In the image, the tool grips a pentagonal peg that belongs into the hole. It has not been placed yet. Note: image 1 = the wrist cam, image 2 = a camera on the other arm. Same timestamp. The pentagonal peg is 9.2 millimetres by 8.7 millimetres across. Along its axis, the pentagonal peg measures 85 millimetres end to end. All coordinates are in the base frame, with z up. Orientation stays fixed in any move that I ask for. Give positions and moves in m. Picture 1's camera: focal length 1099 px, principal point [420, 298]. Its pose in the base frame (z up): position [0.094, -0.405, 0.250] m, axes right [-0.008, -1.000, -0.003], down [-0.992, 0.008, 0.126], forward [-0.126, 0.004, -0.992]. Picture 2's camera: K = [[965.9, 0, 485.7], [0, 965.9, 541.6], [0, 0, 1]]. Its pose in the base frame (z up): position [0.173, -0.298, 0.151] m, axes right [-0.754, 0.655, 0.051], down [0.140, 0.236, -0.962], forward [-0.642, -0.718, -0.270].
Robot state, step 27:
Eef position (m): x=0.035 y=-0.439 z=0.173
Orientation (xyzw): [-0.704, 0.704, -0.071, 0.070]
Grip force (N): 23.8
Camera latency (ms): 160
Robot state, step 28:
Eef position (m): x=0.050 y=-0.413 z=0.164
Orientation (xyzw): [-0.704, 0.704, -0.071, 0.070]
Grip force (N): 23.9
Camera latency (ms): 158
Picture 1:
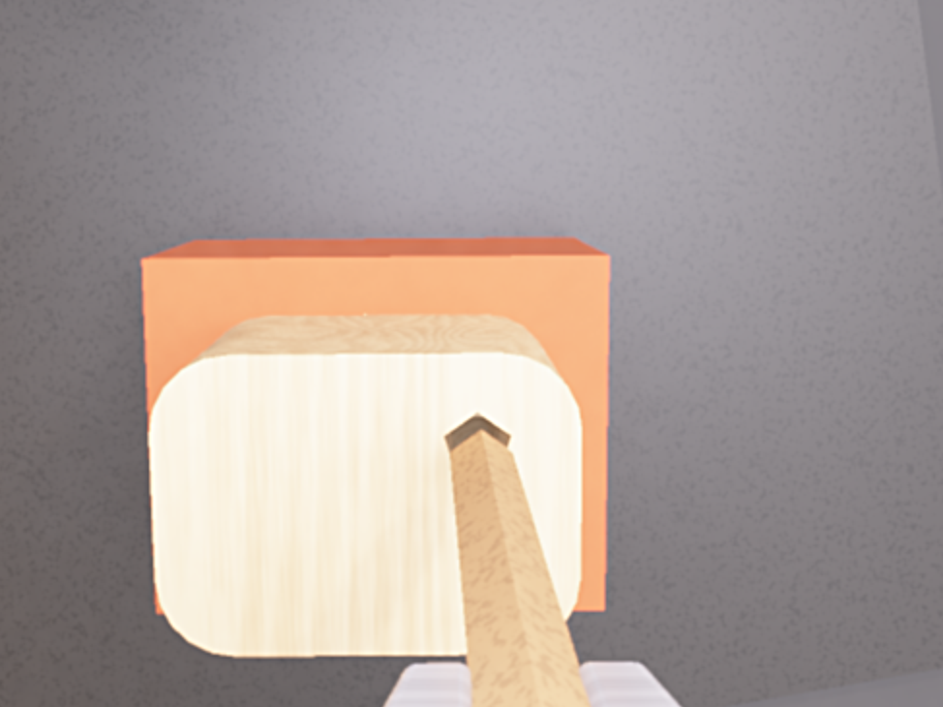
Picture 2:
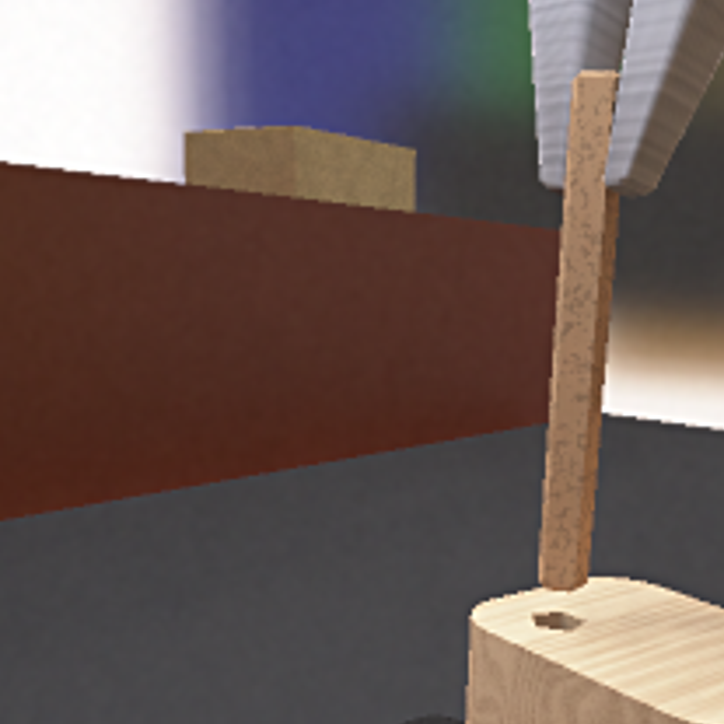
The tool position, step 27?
x=0.035 y=-0.439 z=0.173

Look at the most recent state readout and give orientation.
[-0.704, 0.704, -0.071, 0.070]

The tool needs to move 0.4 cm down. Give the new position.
x=0.050 y=-0.413 z=0.160
